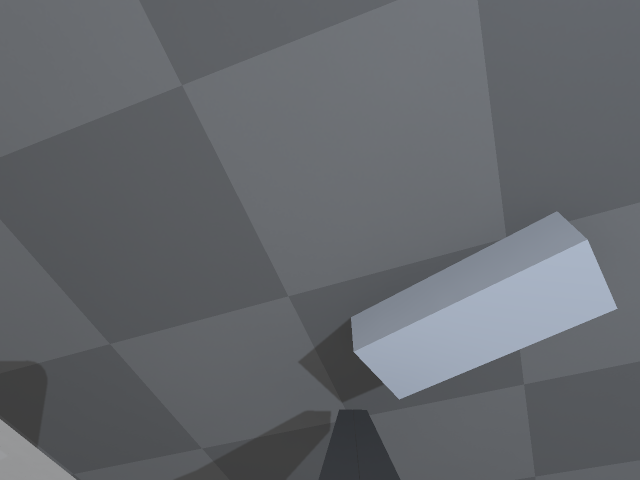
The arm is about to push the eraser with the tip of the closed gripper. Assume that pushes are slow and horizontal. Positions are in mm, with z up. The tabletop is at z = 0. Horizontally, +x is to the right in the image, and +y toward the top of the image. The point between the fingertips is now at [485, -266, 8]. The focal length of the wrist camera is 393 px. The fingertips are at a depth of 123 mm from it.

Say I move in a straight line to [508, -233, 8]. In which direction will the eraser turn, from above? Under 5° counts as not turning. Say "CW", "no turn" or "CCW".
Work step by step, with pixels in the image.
The push goes from [351, 418] to [442, 344].
In the image, it goes mostly right.
The center of mass is at [471, 313]. Projected to the push's height, it's at [473, 318].
The push's line passes through the center of mass.
Pushing right, through the center of mass, slides it with almost no turn.
Answer: no turn

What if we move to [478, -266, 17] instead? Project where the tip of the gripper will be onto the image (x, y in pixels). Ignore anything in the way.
[331, 444]
